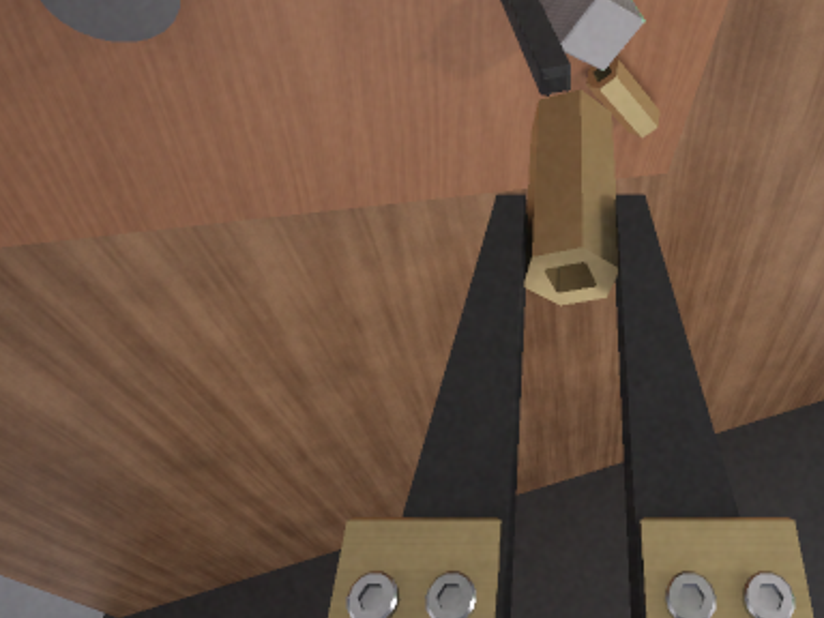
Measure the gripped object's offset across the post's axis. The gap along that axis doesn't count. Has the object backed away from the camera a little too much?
Yes
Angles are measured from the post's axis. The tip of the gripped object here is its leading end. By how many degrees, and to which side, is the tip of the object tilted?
16° to the right
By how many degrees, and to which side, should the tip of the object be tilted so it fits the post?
16° to the left
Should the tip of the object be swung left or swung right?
It should be swung left.
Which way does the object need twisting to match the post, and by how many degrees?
Clockwise, 17°
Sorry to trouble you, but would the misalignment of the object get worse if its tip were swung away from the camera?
Yes
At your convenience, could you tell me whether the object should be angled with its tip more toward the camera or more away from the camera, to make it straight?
Toward
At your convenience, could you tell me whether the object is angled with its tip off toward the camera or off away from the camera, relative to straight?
Away
